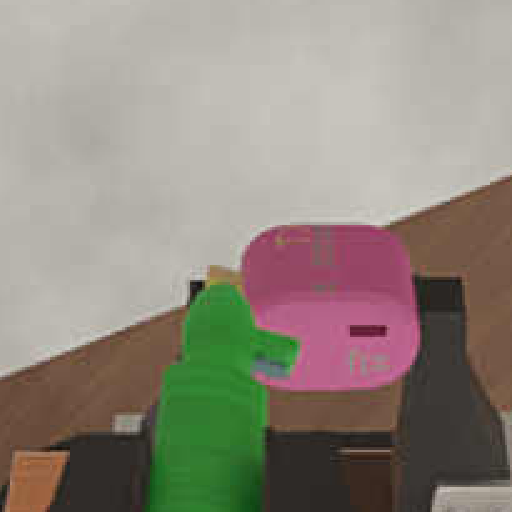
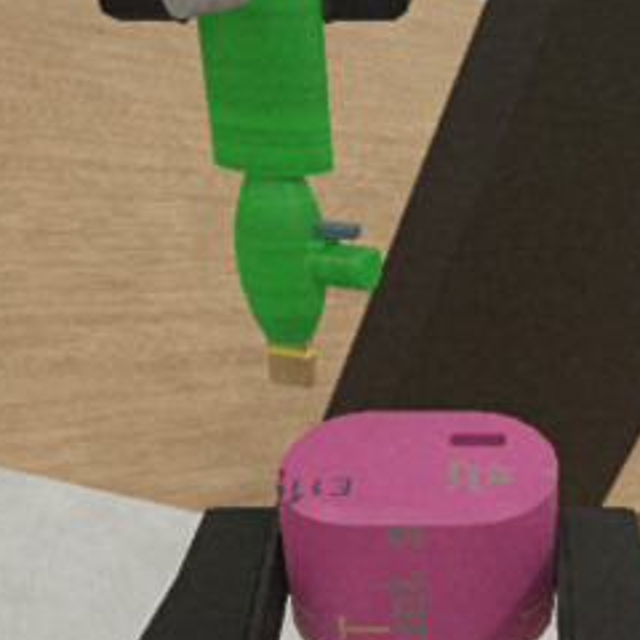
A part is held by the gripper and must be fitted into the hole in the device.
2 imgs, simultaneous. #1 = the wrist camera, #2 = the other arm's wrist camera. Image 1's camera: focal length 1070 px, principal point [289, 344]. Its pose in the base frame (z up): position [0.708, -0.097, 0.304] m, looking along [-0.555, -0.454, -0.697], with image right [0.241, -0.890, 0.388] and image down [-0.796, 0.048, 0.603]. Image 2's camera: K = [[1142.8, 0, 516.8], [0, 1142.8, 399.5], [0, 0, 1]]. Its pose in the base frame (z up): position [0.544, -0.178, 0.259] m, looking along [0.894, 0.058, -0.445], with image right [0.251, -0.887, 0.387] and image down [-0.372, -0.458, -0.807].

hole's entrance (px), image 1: [367, 330]
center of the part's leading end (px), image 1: [225, 272]
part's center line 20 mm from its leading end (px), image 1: [217, 375]
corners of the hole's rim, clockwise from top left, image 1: [348, 324], [387, 324], [386, 337], [347, 337]
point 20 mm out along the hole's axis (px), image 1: [376, 442]
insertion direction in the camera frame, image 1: [0.00, -0.67, 0.74]
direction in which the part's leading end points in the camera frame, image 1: [0.00, -0.62, 0.78]
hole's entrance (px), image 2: [478, 439]
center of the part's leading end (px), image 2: [293, 382]
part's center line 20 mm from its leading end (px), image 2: [274, 181]
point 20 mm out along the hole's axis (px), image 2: [473, 230]
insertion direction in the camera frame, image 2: [0.00, 0.87, 0.50]
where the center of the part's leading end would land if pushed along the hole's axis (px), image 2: [294, 384]
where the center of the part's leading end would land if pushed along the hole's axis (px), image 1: [225, 271]
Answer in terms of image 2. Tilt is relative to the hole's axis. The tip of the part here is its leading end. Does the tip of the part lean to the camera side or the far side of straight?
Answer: It leans to the camera side, by 3°.
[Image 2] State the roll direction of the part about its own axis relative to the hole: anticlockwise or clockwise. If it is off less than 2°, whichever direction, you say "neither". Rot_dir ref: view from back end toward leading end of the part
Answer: clockwise
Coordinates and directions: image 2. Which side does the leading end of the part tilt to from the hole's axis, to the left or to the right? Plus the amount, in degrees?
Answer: 1° left
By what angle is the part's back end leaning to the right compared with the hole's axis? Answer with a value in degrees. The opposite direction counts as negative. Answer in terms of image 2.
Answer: 1
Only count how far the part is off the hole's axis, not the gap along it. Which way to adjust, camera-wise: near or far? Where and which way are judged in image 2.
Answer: Near.
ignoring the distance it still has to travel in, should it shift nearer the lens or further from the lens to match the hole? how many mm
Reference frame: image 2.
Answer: nearer the lens, 12.5 mm
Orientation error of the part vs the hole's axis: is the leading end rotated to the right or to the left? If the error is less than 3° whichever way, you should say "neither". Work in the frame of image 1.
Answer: neither
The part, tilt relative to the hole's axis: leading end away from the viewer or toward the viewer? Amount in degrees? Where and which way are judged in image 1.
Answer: 3° away
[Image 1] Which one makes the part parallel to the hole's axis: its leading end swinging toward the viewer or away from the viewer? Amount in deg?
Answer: 3° toward
